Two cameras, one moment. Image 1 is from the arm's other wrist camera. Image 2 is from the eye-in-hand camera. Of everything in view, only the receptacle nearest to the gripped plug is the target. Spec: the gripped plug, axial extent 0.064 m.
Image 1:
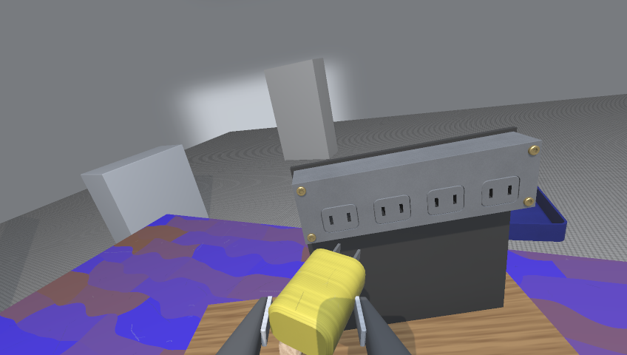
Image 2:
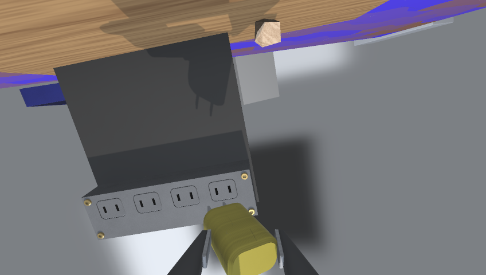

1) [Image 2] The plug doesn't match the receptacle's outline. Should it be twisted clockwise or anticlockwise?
anticlockwise
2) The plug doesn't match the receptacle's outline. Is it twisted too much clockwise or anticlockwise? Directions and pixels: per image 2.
clockwise
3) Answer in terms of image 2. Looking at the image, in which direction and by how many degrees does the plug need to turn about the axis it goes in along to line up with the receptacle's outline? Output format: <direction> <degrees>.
counterclockwise 11
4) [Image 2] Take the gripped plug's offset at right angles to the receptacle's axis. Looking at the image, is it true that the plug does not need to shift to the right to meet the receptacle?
No
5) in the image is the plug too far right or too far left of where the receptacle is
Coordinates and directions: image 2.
too far left
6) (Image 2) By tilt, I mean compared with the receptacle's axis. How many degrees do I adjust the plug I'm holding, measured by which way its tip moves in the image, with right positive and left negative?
26°
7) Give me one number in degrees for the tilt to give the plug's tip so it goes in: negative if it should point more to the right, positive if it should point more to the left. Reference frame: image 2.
-26°
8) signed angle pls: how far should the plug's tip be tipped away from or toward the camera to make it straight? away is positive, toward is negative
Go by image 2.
-8°
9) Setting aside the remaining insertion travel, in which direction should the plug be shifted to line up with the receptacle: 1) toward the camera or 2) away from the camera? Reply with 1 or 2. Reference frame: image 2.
2
